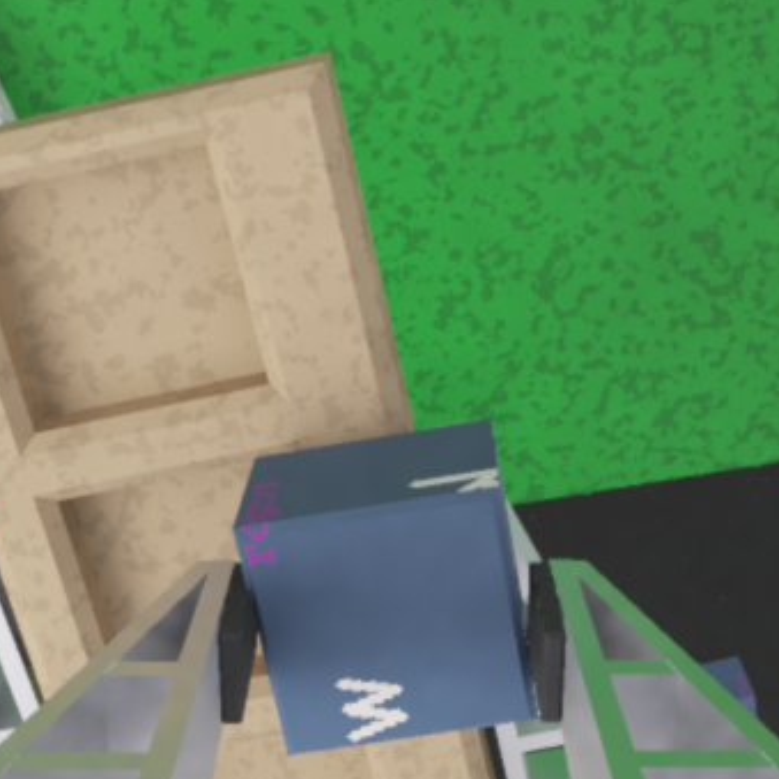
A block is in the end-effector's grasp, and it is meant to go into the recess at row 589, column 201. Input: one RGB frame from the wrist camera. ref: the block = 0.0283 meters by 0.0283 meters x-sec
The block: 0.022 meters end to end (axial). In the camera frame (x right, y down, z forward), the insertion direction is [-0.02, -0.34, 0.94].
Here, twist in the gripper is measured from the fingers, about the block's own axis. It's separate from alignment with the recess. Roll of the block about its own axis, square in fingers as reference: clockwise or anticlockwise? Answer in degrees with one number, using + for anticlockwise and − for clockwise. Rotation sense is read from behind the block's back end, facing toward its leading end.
+10.6
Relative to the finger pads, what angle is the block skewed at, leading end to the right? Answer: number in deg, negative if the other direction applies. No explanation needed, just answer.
+1.6
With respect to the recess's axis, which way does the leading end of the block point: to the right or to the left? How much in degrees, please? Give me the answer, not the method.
1.6° right
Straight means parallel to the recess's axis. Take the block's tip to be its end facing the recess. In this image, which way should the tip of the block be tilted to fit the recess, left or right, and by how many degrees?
Left, 1.6 degrees
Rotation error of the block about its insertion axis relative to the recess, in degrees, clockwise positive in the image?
+1.9
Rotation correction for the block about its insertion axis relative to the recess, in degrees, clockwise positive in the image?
-1.9
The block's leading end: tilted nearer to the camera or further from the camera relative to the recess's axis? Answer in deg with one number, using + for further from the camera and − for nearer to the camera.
-0.8
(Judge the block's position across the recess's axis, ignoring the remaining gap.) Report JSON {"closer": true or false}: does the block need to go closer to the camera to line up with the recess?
{"closer": false}
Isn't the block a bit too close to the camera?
Yes
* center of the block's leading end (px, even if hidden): [394, 542]
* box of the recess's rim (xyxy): [53, 459, 341, 711]
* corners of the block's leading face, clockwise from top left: [265, 460], [484, 424], [518, 620], [310, 652]
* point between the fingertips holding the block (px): [392, 602]
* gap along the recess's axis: 3.0 mm
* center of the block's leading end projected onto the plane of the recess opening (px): [394, 532]
